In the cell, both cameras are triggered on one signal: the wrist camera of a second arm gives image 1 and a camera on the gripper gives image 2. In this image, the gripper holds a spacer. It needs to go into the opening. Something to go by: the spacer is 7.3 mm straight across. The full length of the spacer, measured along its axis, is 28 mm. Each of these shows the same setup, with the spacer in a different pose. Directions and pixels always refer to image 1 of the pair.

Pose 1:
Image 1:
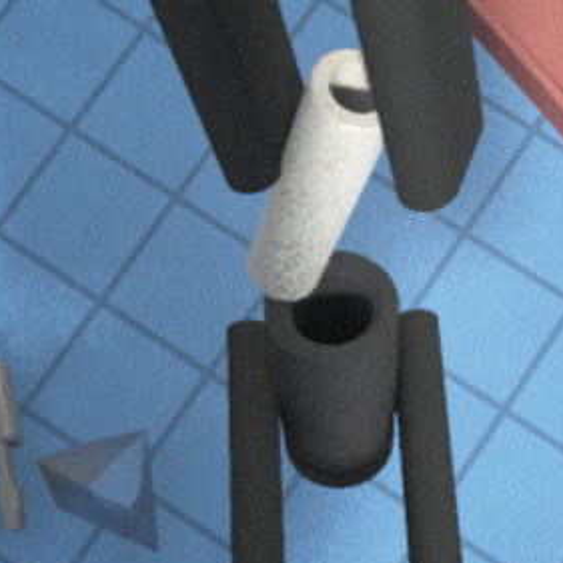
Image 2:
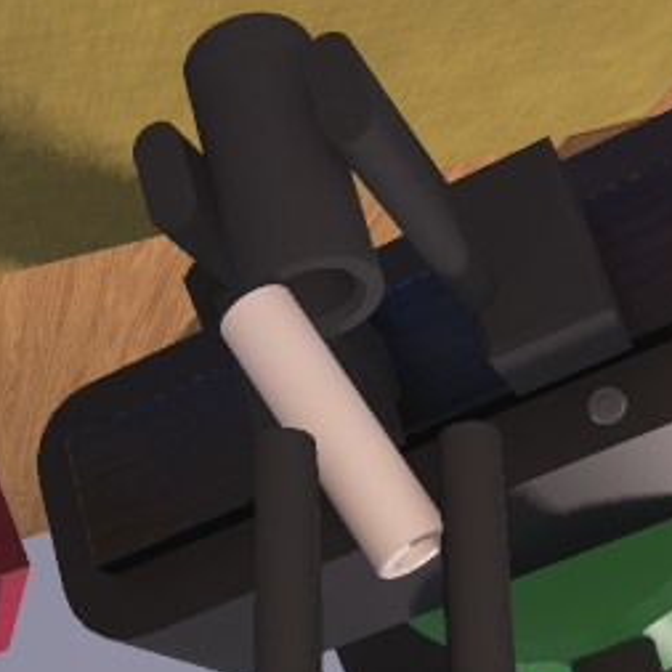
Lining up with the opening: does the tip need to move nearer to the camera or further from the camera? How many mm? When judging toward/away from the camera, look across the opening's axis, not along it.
4.1 mm nearer

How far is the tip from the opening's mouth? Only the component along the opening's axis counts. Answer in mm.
1.2 mm

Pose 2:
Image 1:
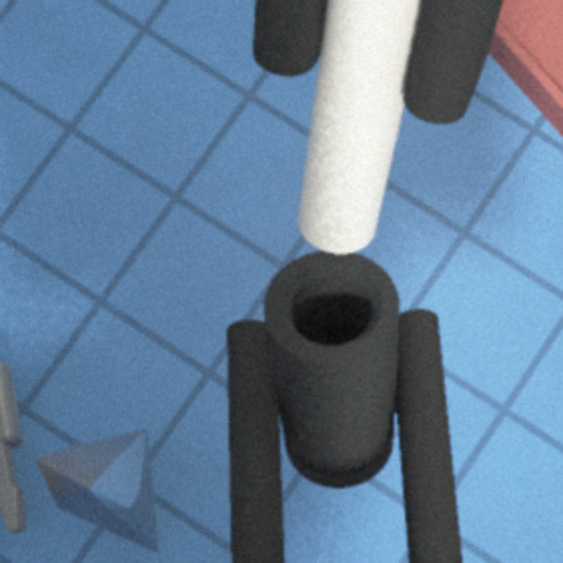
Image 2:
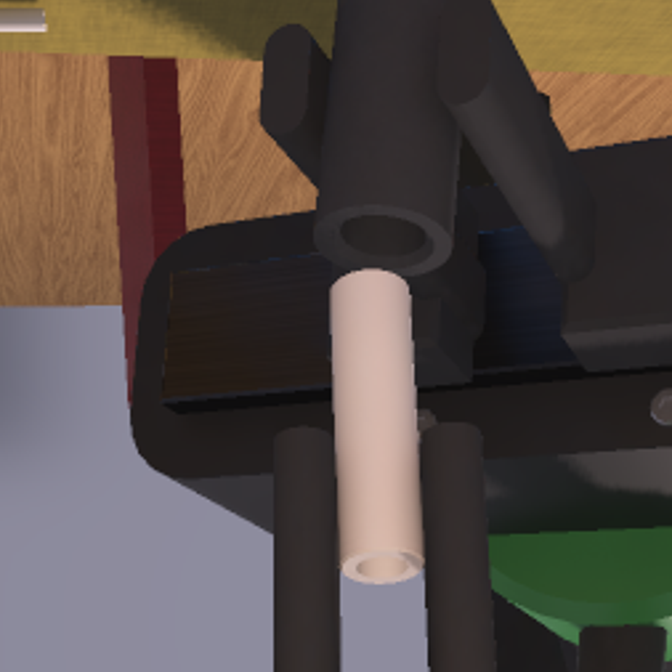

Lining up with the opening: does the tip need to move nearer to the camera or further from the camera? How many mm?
3.9 mm nearer

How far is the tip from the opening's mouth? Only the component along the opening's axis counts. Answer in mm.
7.5 mm

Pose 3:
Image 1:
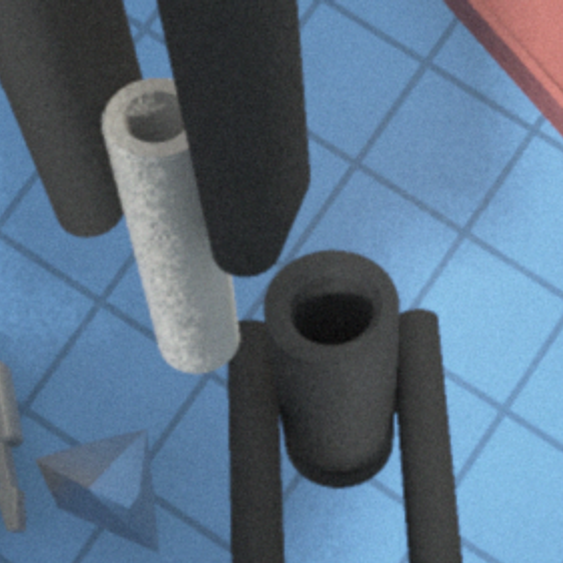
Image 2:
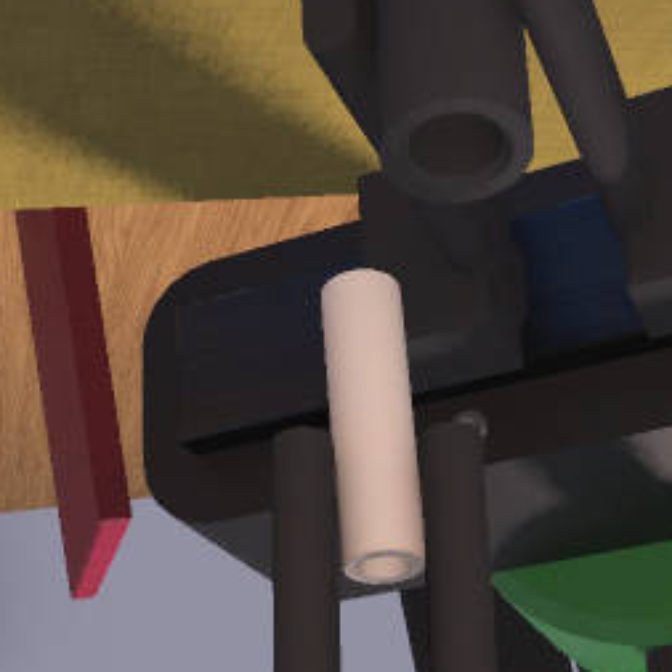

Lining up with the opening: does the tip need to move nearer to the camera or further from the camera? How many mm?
5.8 mm further

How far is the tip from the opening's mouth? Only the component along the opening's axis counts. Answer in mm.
6.4 mm

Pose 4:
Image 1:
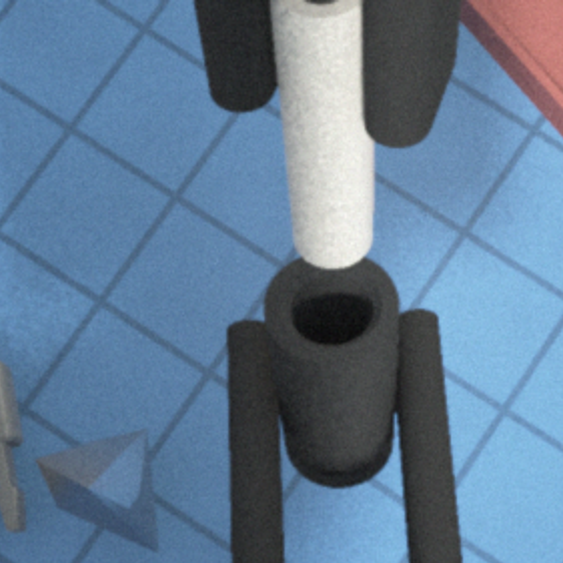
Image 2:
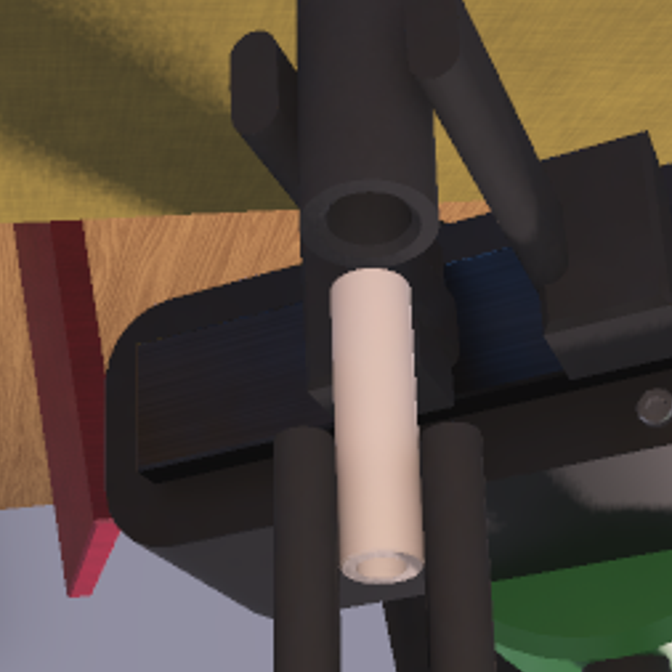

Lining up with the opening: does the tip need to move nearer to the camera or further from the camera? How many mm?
1.7 mm nearer

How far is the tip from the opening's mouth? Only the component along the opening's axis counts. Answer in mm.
8.7 mm
